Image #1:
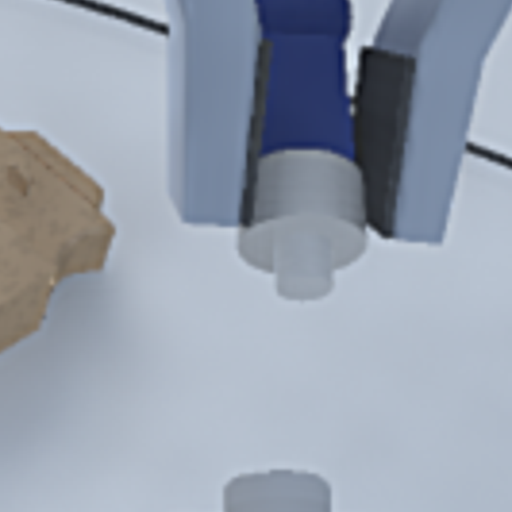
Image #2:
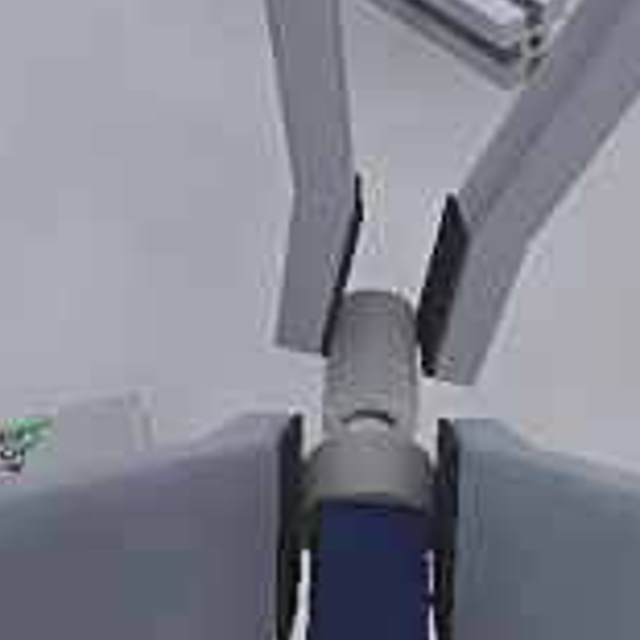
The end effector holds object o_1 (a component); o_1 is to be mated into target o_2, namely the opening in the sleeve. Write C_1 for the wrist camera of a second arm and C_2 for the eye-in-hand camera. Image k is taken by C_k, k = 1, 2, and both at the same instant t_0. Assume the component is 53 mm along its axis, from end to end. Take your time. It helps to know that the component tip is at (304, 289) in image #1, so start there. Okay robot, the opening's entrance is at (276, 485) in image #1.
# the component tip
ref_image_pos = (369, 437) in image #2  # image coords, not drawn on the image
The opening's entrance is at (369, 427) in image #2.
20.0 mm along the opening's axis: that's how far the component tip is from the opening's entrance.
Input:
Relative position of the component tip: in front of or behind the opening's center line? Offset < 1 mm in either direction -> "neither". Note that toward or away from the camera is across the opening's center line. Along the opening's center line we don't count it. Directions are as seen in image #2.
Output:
in front
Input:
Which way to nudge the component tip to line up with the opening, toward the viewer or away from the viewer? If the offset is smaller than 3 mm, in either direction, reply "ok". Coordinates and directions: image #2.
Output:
away
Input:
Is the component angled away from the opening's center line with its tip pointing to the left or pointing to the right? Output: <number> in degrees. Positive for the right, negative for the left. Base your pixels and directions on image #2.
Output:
-0.4
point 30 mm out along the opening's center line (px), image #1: (270, 289)
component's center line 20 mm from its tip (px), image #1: (297, 157)
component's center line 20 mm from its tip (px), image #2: (366, 562)
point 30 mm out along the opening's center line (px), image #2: (364, 590)
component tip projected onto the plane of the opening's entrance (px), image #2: (372, 330)
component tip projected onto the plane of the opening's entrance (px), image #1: (310, 436)
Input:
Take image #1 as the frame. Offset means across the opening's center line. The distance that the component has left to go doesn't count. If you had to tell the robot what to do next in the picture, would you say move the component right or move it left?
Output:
I'd say move it left.
